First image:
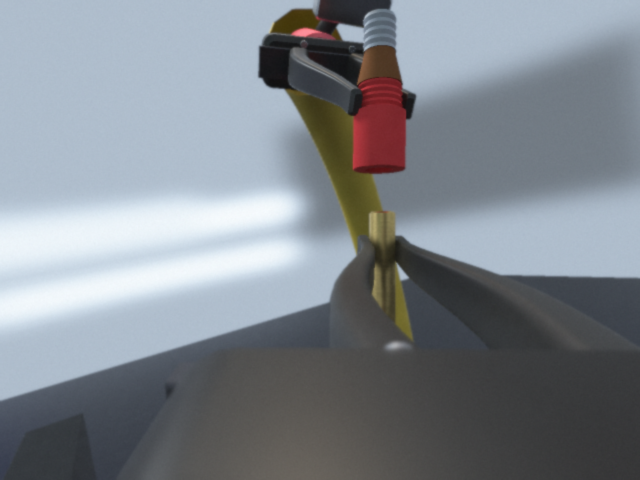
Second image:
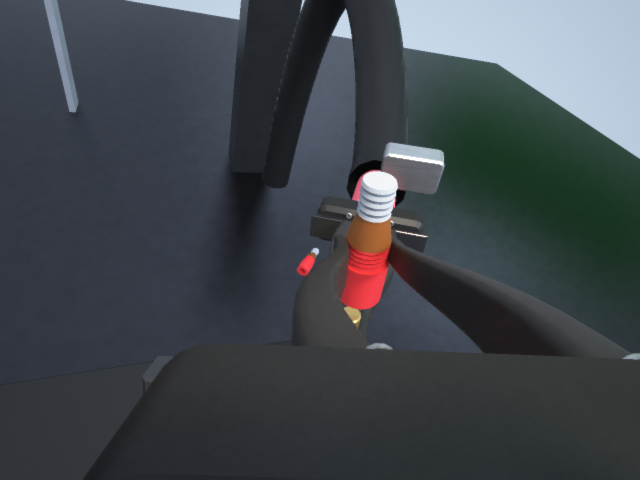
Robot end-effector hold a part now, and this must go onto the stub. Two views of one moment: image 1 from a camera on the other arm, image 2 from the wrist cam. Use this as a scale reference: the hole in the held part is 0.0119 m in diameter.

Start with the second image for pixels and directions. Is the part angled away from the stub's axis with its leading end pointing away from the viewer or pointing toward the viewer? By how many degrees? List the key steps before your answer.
If it were straight, the part would be seen about 41° from end-on
It's seen about 41° from end-on
Its rear end leans 41 - 41 = 0°
=> 0°

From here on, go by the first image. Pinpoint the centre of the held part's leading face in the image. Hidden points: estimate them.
[379, 169]

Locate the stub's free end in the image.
[382, 211]

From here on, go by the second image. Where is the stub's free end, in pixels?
[350, 313]

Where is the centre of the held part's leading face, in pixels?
[358, 291]

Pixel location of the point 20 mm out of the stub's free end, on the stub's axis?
[355, 289]

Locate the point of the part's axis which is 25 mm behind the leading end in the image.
[365, 255]

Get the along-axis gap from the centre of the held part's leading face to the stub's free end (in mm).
18.2

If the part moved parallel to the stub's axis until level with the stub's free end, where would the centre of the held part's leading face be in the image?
[353, 313]

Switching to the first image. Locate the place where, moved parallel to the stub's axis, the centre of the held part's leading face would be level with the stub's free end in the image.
[379, 211]
